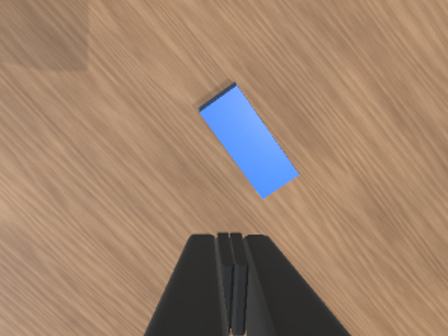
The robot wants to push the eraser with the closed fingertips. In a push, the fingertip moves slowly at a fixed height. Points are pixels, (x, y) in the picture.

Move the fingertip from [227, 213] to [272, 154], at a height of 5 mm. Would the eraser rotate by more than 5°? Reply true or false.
true
